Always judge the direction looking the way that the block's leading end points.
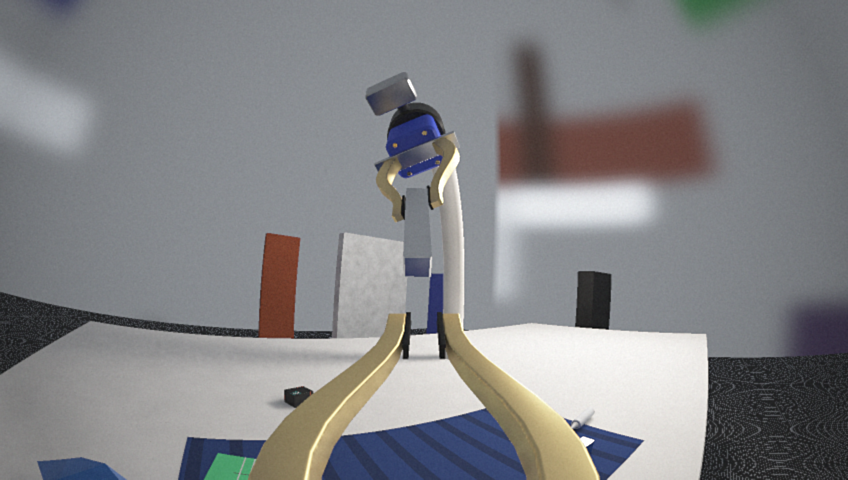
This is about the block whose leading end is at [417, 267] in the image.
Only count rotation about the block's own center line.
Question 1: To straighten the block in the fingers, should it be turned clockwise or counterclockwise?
Clockwise
